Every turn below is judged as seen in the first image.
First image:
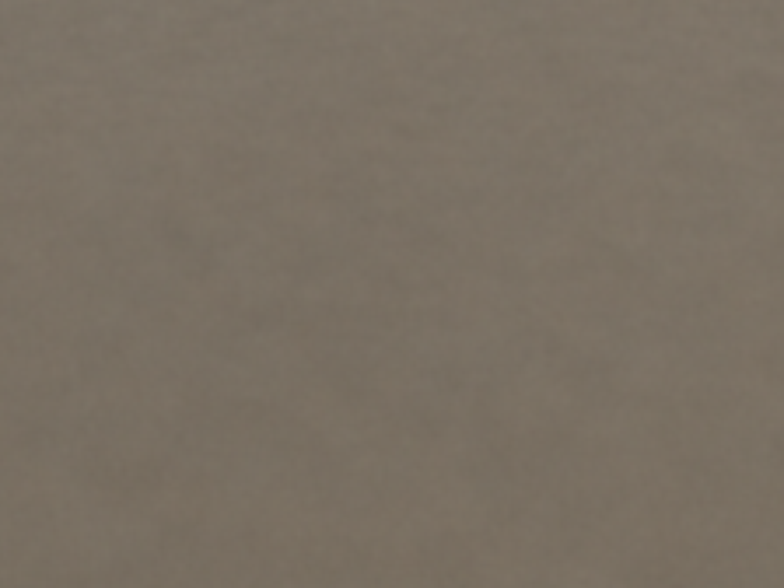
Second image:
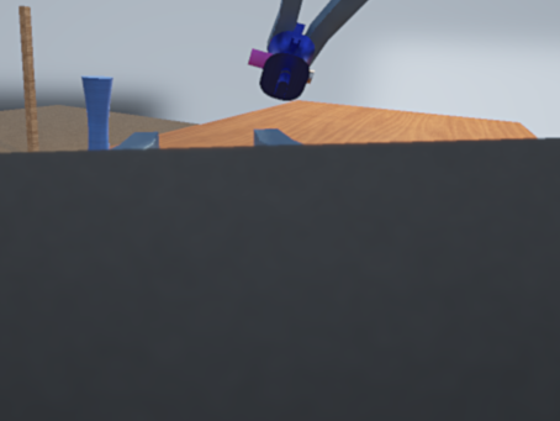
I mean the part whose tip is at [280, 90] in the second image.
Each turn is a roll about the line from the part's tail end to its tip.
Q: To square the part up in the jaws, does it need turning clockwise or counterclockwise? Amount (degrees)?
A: counterclockwise, 11 deg
